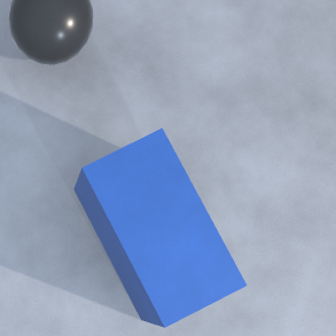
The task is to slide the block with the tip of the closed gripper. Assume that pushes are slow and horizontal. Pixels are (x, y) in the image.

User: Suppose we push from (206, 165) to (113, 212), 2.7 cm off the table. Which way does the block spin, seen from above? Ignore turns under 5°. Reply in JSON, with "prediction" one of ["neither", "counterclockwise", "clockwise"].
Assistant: {"prediction": "counterclockwise"}
